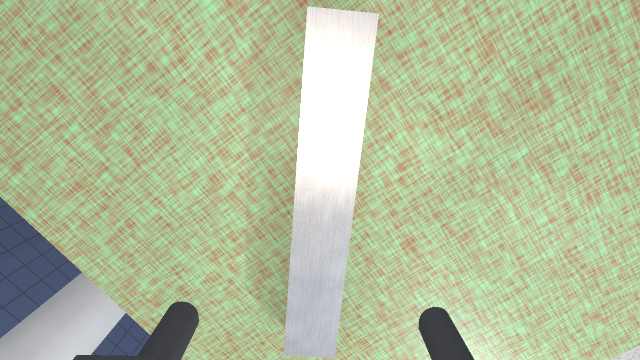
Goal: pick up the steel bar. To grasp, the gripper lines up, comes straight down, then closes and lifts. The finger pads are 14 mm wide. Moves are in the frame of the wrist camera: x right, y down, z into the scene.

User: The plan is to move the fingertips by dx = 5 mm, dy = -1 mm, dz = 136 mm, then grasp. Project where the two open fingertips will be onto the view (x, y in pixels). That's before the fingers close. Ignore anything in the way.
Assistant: (268, 243) and (372, 245)

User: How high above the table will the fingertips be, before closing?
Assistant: 11 mm

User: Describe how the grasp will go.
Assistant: It swings in the fingers, since they grip too far from its center of mass.

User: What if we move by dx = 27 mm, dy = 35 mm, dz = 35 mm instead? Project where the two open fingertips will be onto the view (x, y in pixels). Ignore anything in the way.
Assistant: (279, 354) and (449, 357)

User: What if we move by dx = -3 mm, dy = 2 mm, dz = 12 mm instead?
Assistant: (202, 306) and (401, 310)

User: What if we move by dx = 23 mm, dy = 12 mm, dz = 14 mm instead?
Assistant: (264, 327) and (460, 331)

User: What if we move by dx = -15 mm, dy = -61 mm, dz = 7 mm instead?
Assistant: (171, 160) and (377, 167)
